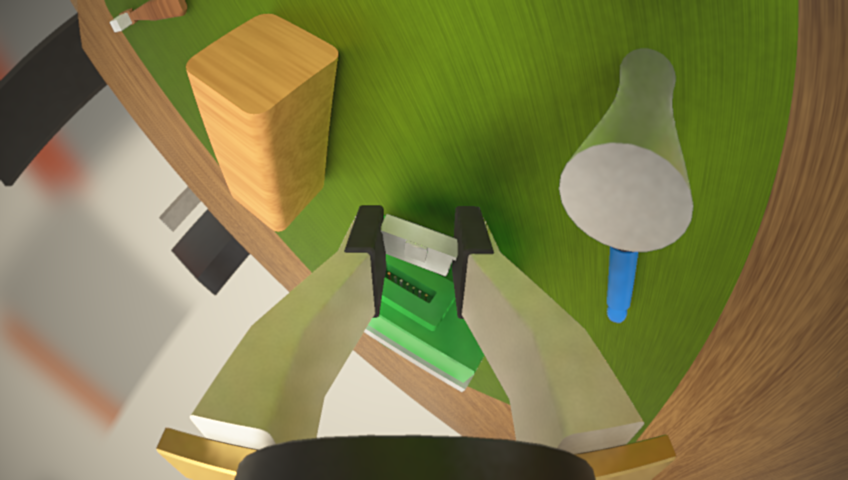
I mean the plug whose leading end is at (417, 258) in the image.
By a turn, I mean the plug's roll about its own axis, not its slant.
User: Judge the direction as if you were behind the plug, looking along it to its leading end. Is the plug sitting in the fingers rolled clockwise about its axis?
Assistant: Yes

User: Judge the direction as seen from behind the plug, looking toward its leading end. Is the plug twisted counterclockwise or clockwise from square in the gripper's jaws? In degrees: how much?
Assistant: 20° clockwise

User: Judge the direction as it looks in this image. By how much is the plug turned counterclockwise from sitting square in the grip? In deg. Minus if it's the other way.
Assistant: -20

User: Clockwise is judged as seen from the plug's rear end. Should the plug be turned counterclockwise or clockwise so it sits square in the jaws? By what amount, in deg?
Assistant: 20° counterclockwise
